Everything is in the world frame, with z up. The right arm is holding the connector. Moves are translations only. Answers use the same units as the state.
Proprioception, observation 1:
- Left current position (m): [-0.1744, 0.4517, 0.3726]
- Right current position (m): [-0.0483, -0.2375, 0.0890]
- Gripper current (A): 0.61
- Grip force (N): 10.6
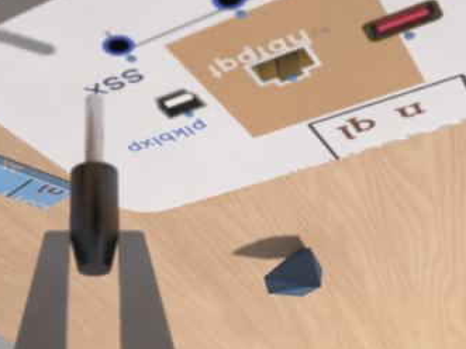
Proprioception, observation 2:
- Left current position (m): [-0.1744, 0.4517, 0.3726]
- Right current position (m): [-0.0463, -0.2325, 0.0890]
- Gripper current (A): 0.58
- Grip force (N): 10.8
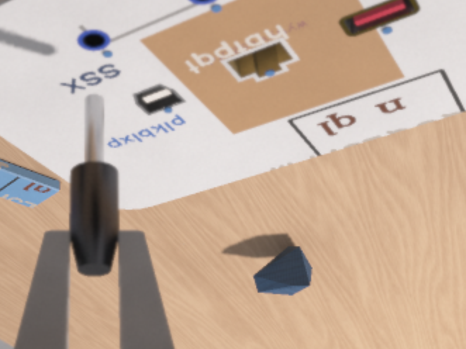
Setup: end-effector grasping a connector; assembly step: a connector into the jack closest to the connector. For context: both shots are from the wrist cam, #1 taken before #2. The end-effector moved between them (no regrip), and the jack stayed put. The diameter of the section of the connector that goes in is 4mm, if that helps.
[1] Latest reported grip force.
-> 10.8 N
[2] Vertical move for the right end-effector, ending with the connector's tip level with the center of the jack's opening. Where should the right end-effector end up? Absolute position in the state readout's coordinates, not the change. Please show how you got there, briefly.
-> Now at [-0.0463, -0.2325, 0.0890]
Move by [0.0000, 0.0000, -0.0085]
x: -0.0463 + 0.0000 = -0.0463
y: -0.2325 + 0.0000 = -0.2325
z: 0.0890 - 0.0085 = 0.0805
So: [-0.0463, -0.2325, 0.0805]
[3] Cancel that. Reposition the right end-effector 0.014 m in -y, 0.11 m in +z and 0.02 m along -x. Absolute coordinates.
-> [-0.0663, -0.2465, 0.1990]
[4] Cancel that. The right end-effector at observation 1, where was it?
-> [-0.0483, -0.2375, 0.0890]
